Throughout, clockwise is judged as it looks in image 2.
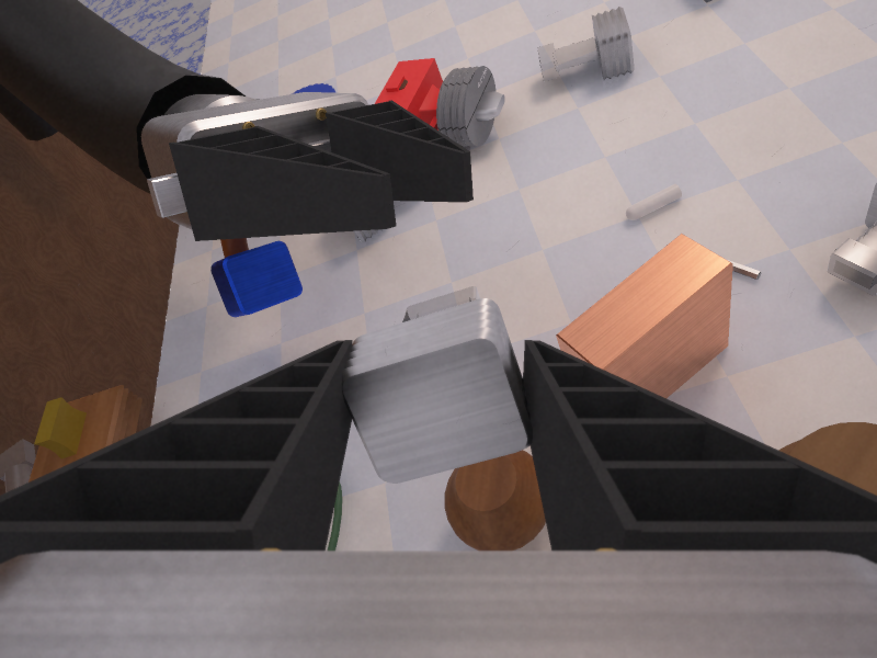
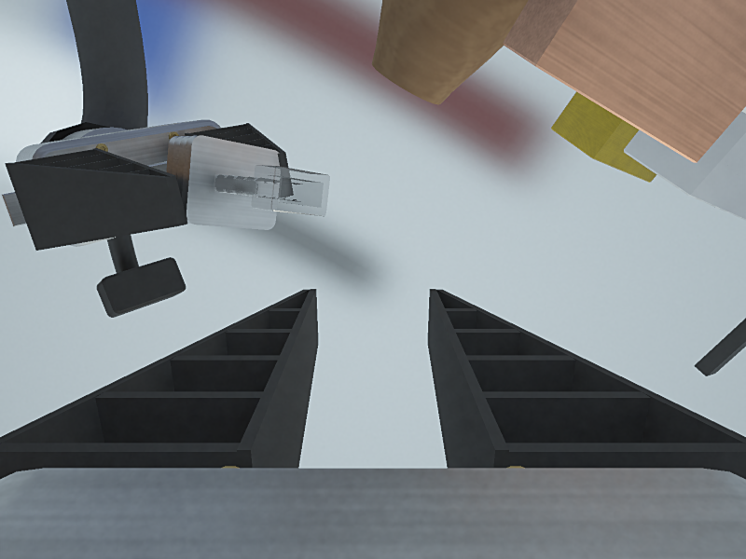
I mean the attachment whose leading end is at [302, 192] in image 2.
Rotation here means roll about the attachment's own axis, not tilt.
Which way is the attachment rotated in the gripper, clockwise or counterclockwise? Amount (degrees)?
19 degrees clockwise
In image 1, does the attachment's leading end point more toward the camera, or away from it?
away
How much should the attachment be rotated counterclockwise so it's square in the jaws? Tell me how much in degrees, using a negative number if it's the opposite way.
19
